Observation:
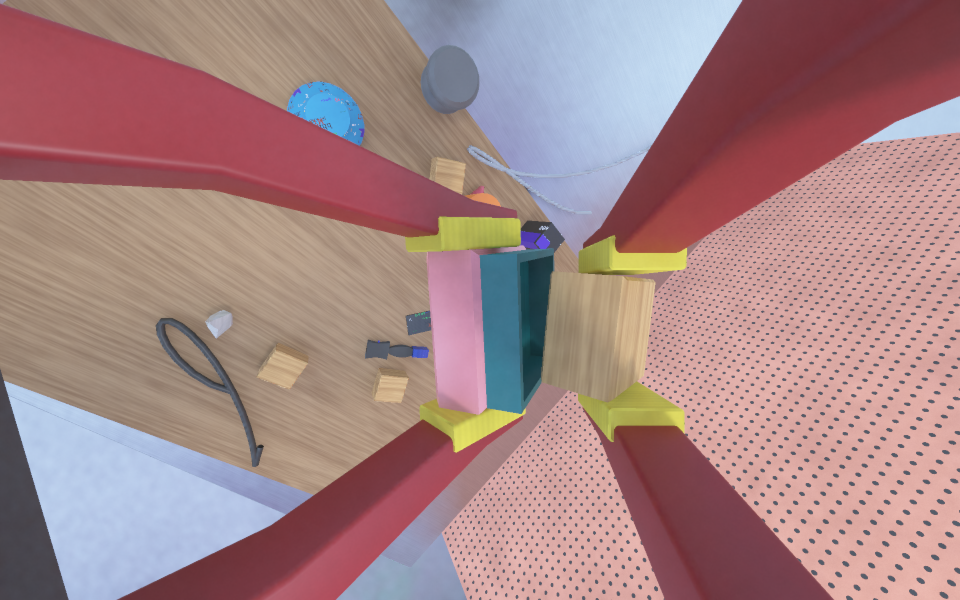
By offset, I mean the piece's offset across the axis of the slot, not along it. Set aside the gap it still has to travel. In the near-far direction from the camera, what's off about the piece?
It's too far from the camera.
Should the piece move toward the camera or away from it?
toward
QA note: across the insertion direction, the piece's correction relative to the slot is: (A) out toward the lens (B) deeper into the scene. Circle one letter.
A
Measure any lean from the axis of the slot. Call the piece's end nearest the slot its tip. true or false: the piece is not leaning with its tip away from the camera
false
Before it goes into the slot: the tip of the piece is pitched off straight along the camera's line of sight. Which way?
Away from the lens
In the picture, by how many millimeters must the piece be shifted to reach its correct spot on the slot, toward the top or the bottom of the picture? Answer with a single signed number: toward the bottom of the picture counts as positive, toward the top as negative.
-0.7 mm
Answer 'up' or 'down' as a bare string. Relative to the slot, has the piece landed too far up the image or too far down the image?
down
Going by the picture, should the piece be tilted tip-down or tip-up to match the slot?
tip-down
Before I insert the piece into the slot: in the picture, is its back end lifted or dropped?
Dropped
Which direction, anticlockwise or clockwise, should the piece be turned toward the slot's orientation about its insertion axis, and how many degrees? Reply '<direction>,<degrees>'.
anticlockwise,7
